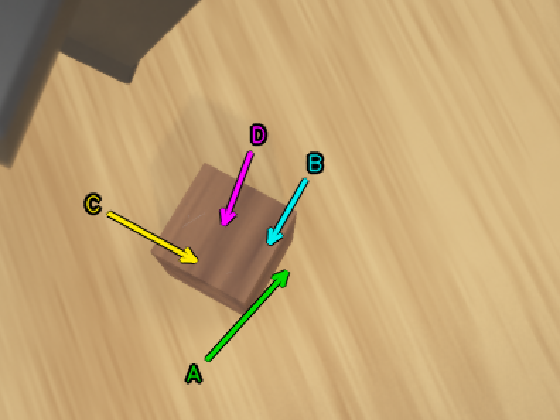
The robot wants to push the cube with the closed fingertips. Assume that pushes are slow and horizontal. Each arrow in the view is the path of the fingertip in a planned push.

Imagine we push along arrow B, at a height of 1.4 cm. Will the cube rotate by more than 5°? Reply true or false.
true
